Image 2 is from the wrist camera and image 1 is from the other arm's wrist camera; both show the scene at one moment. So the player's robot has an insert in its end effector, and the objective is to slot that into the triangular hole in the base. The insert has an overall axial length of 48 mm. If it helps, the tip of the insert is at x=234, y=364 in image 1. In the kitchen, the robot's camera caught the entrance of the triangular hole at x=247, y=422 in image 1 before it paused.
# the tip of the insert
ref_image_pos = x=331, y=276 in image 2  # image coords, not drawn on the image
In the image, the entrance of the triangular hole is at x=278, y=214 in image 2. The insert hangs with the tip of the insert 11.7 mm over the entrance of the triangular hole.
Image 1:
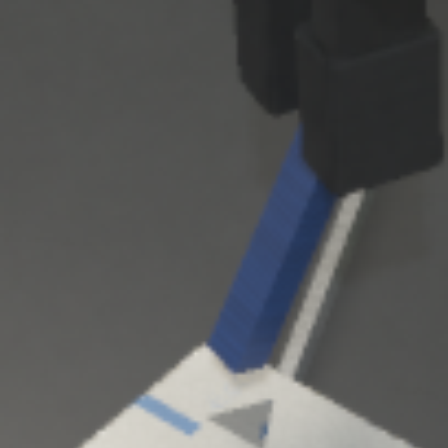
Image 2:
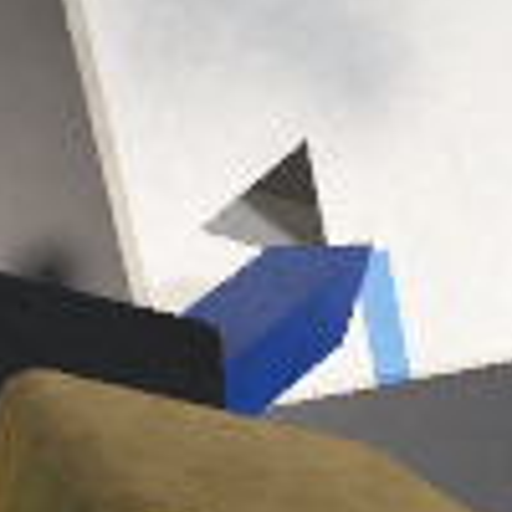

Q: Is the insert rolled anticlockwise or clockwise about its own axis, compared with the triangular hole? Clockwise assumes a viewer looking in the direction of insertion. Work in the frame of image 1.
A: clockwise

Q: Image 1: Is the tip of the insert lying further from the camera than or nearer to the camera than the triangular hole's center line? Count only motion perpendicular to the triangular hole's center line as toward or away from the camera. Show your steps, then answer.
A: Image 1: leading end at x=234, y=364, triangular hole at x=247, y=422
Image 2: leading end at x=331, y=276, triangular hole at x=278, y=214
Let g be the gap along the axis, d the offset away from image 1's camera, and s the offset to the right in image 1
s ≈ -1.7 mm
In image 1 it looks 6.7 mm out along the axis: 0.71 g + 0.71 d = 6.7
In image 2 it looks 2.8 mm across the axis (right is positive): -0.72 d - 0.7 s = 2.8
Solving: g = 11.7 mm, d = -2.2 mm
Answer: nearer

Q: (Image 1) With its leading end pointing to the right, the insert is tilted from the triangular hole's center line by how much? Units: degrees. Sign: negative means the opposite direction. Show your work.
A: Leading end at x=234, y=364
20 mm back along its center line: x=299, y=212
If it were straight, that would be at x=237, y=236
The difference has a component of 61.3 px to the right
At about 8.8 px/mm, that's 61.3 / 8.8 = 7.0 mm
Its tail end leans asin(7.0 / 20) = 20° that way, so its leading end points to the left
Answer: -20

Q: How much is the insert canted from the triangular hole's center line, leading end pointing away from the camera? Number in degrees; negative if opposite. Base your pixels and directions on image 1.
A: -24

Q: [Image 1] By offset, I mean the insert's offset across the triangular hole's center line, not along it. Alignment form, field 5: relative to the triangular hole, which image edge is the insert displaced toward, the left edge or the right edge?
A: Left edge

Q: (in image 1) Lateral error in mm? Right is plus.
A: -1.7 mm

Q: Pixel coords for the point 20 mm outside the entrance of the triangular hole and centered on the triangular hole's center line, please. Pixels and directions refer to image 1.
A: x=251, y=300

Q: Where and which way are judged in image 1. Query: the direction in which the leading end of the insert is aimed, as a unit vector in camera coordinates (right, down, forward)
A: [-0.35, 0.85, 0.38]

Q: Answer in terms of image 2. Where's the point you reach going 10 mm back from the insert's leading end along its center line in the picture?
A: x=246, y=344

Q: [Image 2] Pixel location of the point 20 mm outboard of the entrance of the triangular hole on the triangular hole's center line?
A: x=288, y=340

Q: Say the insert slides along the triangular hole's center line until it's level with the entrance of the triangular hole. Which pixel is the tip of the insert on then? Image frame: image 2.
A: x=322, y=205

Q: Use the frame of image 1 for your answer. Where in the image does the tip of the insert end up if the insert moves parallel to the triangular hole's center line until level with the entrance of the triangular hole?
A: x=232, y=434
